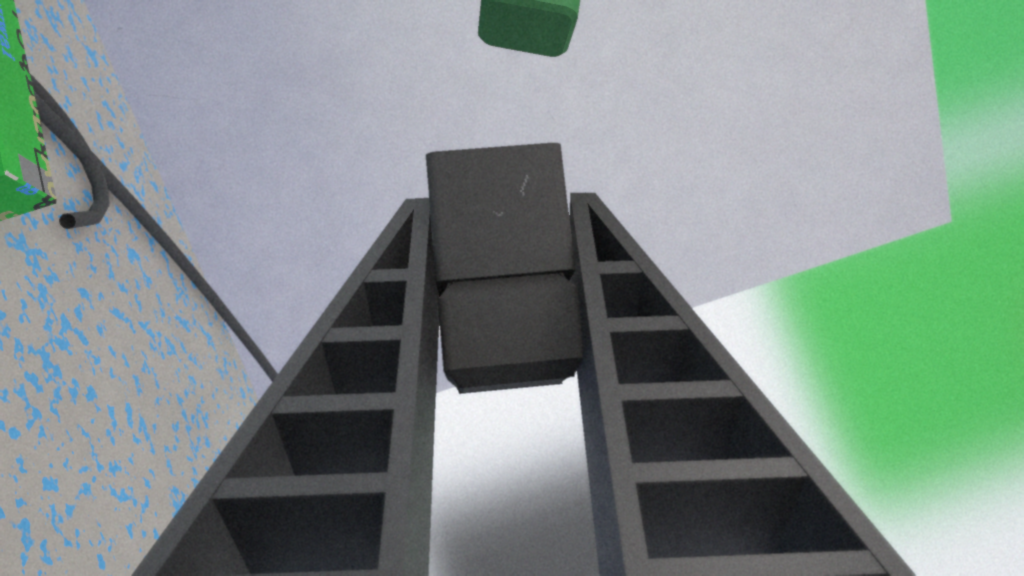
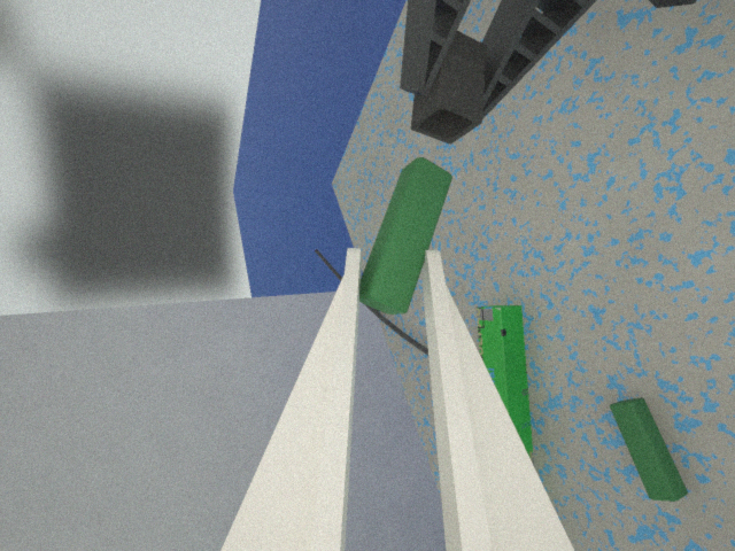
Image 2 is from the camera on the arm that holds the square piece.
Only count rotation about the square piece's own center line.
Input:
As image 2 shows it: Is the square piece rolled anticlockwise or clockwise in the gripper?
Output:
Clockwise
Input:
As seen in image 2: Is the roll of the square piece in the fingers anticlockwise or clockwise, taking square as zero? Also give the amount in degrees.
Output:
Clockwise, 24 degrees
